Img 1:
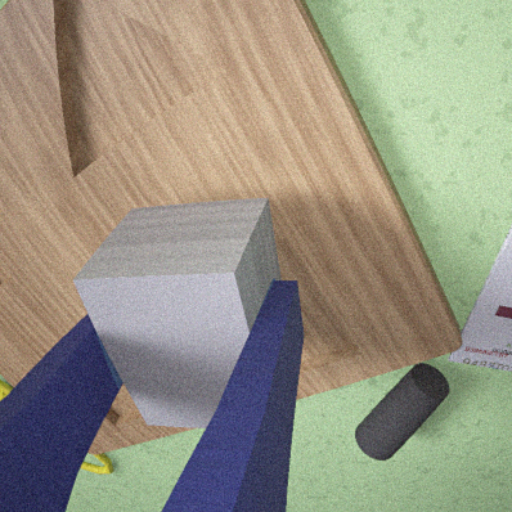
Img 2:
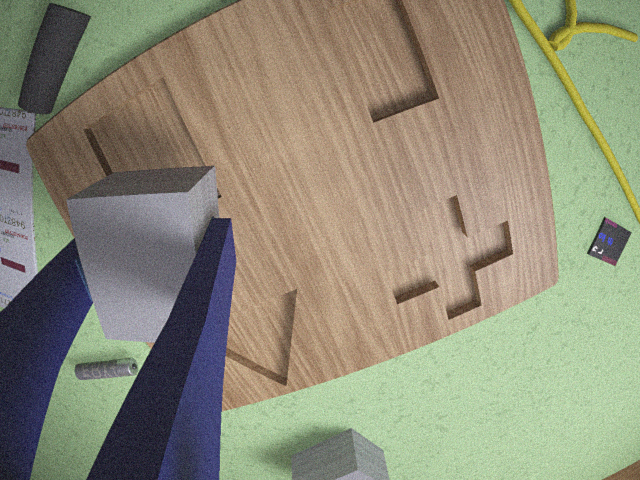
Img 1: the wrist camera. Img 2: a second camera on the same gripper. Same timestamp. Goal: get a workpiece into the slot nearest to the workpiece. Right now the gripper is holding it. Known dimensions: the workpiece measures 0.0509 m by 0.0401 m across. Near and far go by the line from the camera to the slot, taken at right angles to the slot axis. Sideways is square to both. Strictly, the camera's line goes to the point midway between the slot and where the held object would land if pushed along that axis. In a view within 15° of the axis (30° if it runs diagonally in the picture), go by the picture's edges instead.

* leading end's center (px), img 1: (215,281)
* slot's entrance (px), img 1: (273,320)
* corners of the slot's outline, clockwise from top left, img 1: (182,284), (285,236), (362,353), (266,384)
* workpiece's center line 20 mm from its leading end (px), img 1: (195,327)
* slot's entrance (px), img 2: (148,161)
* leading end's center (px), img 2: (170,234)
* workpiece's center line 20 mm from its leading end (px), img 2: (152,257)
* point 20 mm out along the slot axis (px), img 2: (127,173)
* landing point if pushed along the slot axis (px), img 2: (180,221)
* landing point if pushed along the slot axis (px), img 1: (227,256)
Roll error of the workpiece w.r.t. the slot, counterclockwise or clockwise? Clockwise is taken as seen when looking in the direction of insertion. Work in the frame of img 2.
clockwise
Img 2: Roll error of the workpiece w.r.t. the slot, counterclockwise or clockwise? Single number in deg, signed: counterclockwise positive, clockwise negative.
-23
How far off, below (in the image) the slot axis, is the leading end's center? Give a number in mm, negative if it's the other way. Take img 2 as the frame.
26.2
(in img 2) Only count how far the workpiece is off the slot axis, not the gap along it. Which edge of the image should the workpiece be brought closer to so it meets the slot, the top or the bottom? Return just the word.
top
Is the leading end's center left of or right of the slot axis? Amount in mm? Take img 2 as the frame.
10.8 mm right
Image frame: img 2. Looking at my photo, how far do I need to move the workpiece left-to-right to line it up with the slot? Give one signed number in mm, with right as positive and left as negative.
-10.8 mm
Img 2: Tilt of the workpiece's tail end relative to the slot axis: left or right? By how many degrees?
0°
